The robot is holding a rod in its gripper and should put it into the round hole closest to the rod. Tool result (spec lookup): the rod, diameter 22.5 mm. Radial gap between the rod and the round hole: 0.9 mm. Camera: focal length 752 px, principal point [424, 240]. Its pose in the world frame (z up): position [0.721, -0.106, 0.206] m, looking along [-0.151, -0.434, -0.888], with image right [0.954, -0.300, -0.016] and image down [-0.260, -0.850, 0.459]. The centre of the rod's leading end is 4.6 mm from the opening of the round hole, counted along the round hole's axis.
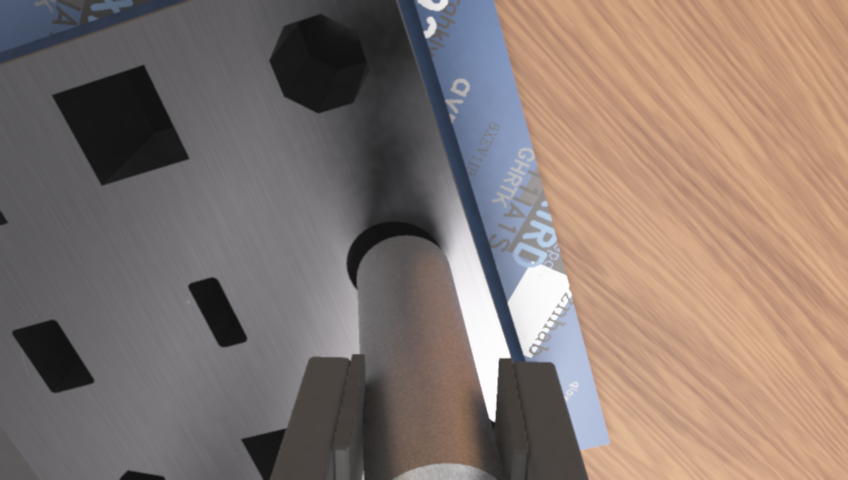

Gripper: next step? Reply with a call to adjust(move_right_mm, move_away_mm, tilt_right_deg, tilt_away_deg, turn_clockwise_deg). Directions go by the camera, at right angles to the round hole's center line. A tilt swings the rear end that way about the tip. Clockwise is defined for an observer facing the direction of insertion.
adjust(-2.2, 0.6, -6, 1, 0)
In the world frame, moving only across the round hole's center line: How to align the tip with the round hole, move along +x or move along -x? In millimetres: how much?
-x, 2.3 mm
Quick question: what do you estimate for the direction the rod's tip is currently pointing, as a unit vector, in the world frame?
[-0.11, 0.03, -0.99]
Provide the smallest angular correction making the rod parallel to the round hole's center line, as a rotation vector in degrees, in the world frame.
[-2, -6, 0]
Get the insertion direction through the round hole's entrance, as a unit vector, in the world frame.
[0.00, 0.00, -1.00]
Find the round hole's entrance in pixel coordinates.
[395, 265]
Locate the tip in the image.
[403, 273]
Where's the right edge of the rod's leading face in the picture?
[441, 274]
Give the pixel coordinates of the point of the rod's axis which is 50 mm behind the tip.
[423, 410]
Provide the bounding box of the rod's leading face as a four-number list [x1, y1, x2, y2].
[365, 239, 441, 306]
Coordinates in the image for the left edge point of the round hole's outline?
[346, 261]
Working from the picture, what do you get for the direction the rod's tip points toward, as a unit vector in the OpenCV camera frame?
[-0.10, -0.46, 0.88]
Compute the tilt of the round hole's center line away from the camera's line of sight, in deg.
29°
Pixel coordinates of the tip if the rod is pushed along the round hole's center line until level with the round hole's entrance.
[404, 264]
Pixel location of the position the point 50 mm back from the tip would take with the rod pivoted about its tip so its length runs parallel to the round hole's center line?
[392, 411]
